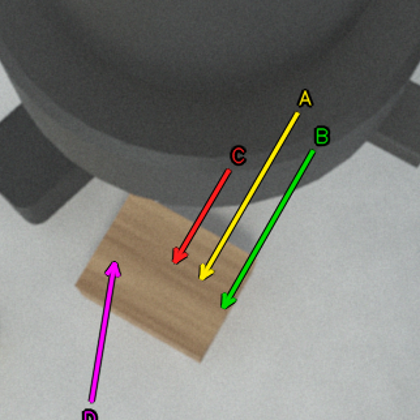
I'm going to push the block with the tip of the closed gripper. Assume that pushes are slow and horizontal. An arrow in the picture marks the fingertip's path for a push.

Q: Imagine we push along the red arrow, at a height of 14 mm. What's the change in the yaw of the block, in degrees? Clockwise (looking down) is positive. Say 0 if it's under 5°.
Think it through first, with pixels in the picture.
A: The push goes from [228, 170] to [175, 261].
In the picture, it goes mostly down.
The center of mass is at [167, 278].
The push's line passes through the center of mass.
Pushing down, through the center of mass, slides it with almost no turn.
Answer: 0
